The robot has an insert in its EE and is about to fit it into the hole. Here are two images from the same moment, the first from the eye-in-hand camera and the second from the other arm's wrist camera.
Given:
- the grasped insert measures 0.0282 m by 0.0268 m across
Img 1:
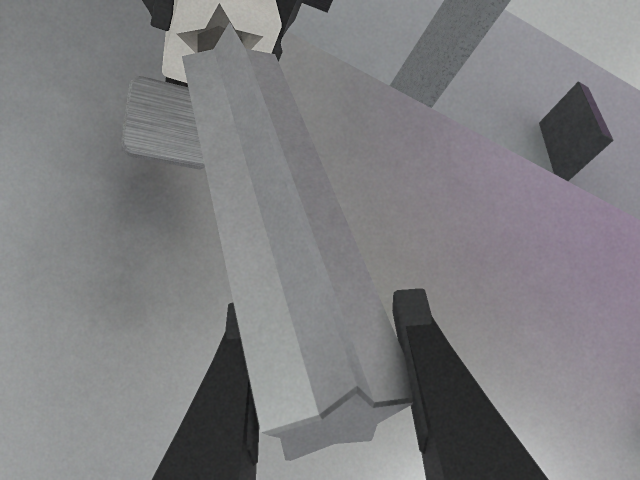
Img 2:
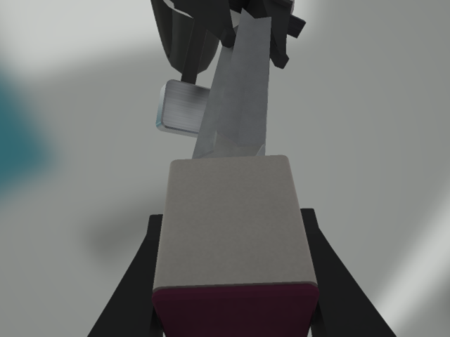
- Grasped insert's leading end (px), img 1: [229, 67]
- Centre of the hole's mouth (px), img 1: [220, 48]
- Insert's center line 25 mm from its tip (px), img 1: [244, 115]
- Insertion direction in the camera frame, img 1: [-0.15, -0.72, 0.67]
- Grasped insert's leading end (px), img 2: [231, 161]
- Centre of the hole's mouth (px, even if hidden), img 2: [230, 196]
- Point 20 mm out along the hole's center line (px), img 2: [228, 154]
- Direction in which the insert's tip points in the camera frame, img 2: [-0.12, 0.69, -0.71]
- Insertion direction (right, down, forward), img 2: [0.01, 0.69, -0.73]
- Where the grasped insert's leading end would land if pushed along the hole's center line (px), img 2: [233, 205]
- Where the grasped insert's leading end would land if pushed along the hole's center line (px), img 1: [226, 37]

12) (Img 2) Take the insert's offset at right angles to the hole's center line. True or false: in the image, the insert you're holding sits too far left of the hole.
False

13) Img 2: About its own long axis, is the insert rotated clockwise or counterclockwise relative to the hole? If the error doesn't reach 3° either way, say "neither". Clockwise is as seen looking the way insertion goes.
neither

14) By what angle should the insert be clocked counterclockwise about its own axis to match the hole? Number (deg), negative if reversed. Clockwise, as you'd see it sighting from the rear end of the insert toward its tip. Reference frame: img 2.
1

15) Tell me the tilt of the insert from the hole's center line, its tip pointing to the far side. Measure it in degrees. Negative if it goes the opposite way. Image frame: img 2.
0

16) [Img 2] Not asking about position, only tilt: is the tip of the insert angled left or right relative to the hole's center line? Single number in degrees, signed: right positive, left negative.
-8

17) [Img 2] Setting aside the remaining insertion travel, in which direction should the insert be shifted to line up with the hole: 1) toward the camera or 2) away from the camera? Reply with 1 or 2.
1
